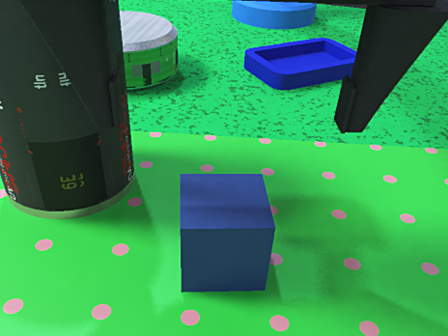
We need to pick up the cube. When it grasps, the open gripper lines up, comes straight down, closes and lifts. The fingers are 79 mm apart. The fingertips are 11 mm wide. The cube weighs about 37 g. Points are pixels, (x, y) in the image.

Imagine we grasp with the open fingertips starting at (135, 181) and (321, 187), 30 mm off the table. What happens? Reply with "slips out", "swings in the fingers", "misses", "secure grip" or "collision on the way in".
secure grip
